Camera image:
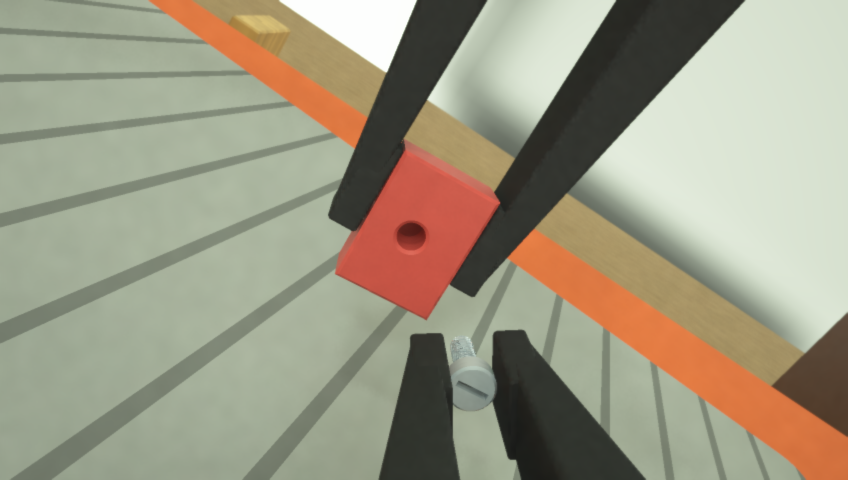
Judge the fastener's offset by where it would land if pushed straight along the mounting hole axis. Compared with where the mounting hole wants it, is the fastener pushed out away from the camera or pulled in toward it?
Pushed out

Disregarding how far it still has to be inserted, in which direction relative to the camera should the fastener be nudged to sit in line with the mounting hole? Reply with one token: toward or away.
toward

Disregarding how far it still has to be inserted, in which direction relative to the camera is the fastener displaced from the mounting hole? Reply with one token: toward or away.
away

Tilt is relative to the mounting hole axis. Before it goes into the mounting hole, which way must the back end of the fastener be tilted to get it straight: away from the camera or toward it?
The back end must be tilted 2° away from the camera.

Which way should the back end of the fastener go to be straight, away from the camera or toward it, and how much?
Away from the camera, 2 degrees.

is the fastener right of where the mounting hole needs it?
yes

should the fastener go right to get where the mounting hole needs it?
no
